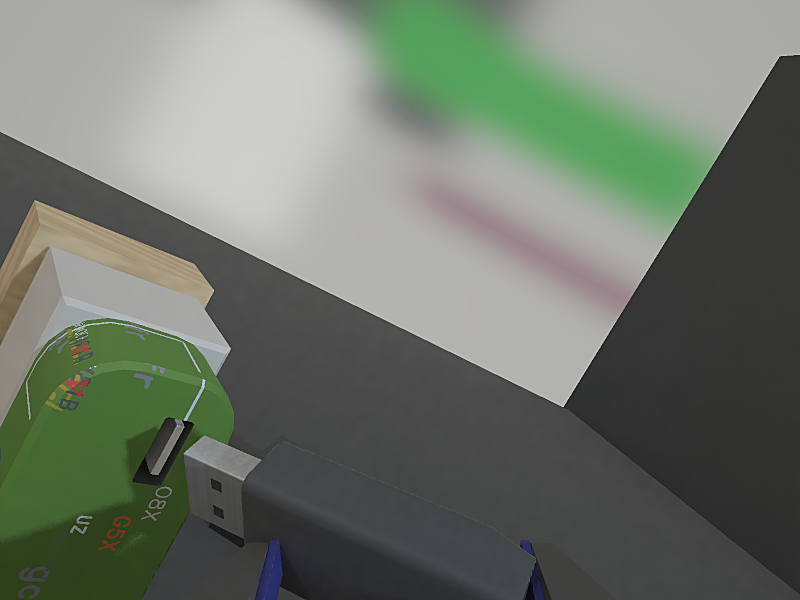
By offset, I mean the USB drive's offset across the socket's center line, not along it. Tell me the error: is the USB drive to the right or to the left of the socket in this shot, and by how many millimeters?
To the right, 3 millimeters
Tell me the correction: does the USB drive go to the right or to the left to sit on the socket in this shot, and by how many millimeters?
To the left, 3 millimeters
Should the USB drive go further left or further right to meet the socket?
left
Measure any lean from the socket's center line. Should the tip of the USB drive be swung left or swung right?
It should be swung right.
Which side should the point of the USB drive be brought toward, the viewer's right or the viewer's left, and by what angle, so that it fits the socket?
The viewer's right, 33°
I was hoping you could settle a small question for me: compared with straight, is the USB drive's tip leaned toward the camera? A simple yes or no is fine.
Yes
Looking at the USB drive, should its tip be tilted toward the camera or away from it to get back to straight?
away
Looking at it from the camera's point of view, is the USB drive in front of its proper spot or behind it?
front
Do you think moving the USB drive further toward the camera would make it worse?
Yes
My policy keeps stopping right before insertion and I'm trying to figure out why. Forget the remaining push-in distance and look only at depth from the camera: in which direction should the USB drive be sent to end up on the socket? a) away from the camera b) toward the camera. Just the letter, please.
a
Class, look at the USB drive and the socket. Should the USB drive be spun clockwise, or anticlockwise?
clockwise
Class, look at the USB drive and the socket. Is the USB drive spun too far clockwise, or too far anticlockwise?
anticlockwise
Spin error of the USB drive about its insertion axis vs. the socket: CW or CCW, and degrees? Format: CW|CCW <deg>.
CCW 34
